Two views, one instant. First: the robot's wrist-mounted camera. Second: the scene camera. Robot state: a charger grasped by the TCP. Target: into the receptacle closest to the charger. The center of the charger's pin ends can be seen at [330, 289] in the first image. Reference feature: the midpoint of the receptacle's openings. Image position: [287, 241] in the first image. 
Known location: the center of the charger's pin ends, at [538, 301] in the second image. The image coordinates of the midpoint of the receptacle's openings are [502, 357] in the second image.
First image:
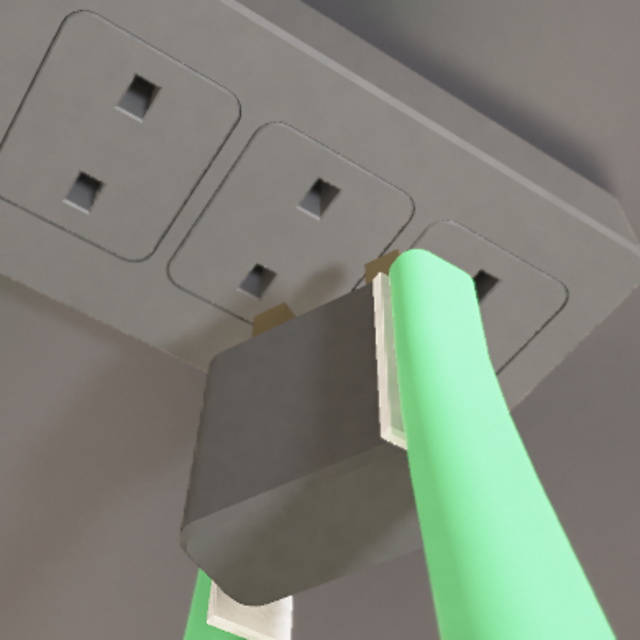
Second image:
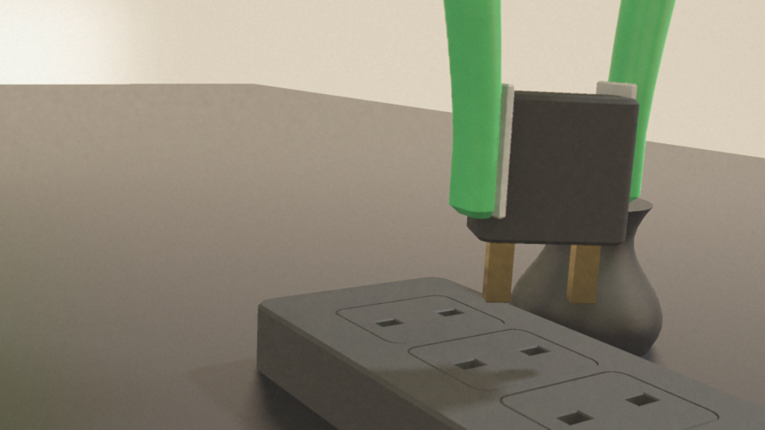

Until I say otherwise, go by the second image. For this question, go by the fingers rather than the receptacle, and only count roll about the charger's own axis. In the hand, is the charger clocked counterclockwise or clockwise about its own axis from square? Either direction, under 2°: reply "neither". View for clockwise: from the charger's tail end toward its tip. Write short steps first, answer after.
Across its tip, its midline runs from [483, 300] to [592, 302]
Square in the fingers, that would run from [495, 308] to [578, 295]
So it's rolled about 27° clockwise
Answer: Clockwise
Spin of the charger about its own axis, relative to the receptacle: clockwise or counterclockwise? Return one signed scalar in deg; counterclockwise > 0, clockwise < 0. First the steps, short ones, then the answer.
Across its tip, its midline runs from [483, 300] to [592, 302]
Matched to the receptacle, that would run from [495, 308] to [578, 295]
So it's rolled about 27° clockwise
Answer: -27
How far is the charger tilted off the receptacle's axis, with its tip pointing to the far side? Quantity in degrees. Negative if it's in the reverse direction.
0
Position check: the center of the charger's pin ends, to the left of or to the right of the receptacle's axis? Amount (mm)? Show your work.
Tip at [538, 301], receptacle at [502, 357]
Gap along the axis ≈ 16.1 mm
Pushed straight in, it lands at [533, 361]
Its miss has a component of 31.1 px right
Scale that way ≈ 3.93 px/mm
Offset = 31.1 / 3.93 = 7.9 mm
Answer: Right, 7.9 mm
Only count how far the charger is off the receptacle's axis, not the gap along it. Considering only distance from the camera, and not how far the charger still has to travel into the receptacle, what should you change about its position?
Move it farther from the camera
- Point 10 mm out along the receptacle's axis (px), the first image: [285, 272]
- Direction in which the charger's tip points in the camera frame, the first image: [0.01, -0.54, 0.84]
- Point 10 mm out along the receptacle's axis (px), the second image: [505, 320]
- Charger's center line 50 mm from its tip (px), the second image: [556, 103]
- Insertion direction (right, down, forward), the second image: [-0.05, 0.98, 0.20]
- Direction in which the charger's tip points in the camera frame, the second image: [-0.05, 0.98, 0.20]
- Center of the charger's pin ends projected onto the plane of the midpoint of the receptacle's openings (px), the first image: [330, 239]
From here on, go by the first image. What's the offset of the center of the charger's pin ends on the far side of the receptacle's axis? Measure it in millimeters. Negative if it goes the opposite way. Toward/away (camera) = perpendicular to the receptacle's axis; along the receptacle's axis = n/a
-1.0
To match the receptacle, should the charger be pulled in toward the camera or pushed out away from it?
Pushed out
